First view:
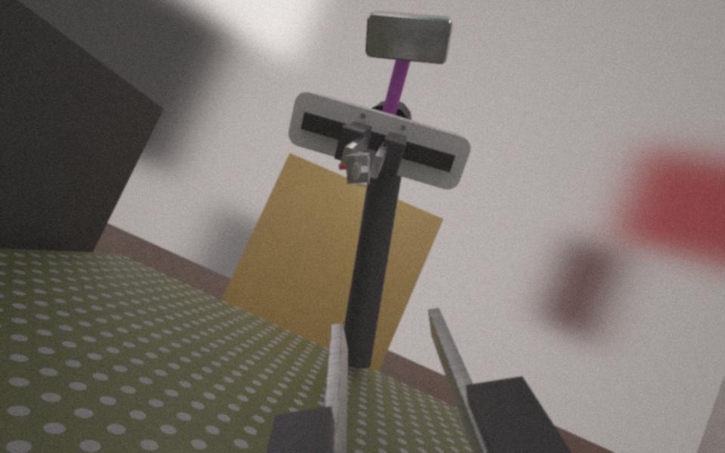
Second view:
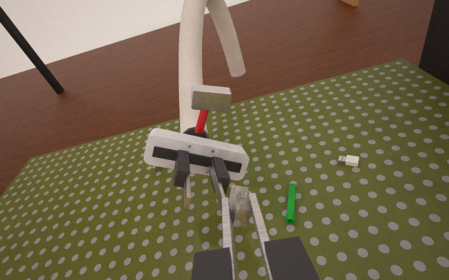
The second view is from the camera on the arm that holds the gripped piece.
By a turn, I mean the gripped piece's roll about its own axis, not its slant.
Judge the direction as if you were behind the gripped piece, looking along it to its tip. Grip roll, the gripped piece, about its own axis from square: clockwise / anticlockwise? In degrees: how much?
18.3° clockwise
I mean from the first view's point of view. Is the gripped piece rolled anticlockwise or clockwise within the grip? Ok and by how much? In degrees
18.3° anticlockwise
